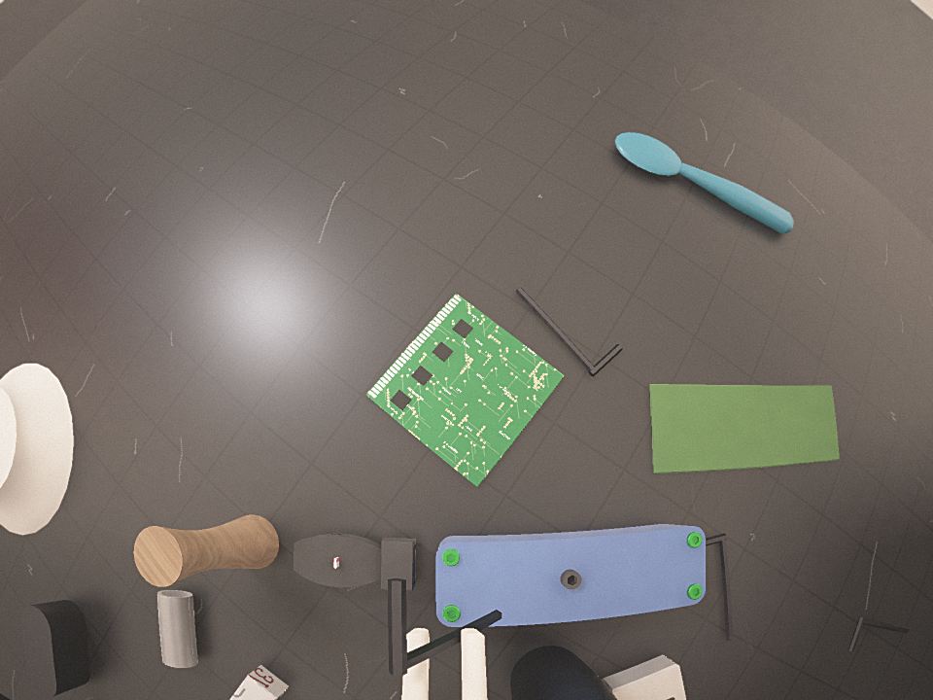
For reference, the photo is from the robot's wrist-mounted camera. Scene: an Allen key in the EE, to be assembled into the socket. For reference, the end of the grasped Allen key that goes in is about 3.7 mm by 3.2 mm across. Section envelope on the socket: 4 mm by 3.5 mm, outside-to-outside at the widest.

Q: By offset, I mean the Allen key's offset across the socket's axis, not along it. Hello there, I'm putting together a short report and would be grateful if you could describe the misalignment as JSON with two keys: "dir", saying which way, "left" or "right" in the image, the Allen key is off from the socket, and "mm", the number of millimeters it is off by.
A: {"dir": "left", "mm": 29.3}
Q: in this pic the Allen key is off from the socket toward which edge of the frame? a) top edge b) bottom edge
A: b
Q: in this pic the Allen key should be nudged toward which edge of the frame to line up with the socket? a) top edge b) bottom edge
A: a
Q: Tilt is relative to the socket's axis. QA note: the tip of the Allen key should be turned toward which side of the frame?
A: Left
